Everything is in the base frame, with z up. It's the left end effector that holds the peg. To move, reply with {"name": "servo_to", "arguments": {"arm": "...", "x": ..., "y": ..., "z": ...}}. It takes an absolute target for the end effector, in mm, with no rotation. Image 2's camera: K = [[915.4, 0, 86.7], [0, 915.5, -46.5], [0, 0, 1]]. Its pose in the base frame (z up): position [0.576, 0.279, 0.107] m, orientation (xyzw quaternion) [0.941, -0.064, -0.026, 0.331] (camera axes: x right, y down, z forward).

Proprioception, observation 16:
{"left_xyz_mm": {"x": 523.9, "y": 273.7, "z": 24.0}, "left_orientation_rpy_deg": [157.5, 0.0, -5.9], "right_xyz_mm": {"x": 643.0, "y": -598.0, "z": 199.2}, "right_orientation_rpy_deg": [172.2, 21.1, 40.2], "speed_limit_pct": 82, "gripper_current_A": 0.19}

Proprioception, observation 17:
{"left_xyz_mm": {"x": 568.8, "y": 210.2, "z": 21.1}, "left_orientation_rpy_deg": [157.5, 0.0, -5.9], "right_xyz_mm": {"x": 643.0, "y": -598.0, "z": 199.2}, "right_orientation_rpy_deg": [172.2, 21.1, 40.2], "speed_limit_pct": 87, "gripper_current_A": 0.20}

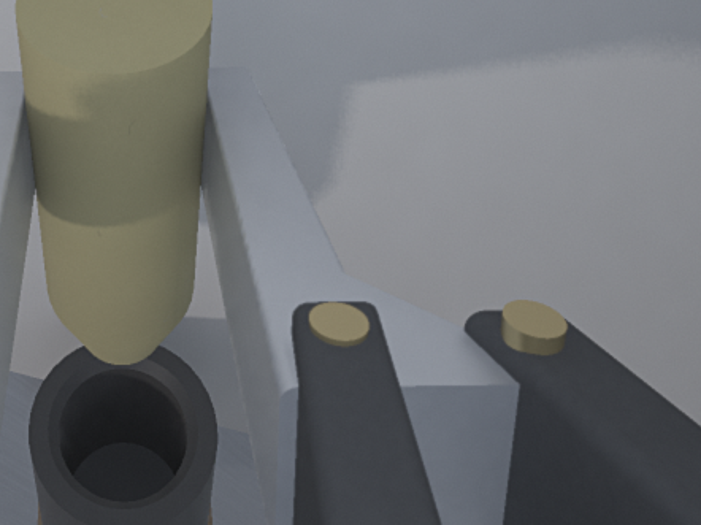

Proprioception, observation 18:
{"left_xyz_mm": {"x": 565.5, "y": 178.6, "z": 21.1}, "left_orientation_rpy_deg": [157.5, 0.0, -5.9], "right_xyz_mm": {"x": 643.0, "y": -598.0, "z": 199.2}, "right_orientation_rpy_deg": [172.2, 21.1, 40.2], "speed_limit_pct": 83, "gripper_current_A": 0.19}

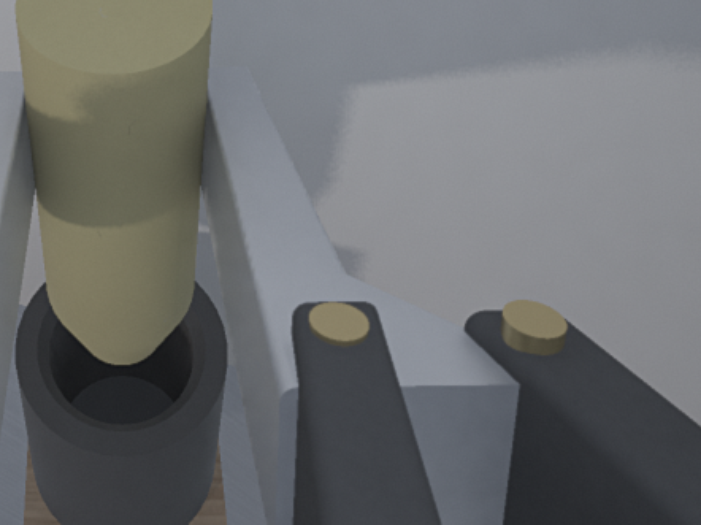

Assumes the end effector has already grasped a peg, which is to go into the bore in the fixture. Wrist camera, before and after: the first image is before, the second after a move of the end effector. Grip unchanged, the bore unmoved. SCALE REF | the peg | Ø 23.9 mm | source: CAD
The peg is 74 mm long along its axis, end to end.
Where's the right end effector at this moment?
{"x": 643.0, "y": -598.0, "z": 199.2}

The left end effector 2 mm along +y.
{"name": "servo_to", "arguments": {"arm": "left", "x": 565.5, "y": 180.6, "z": 21.1}}
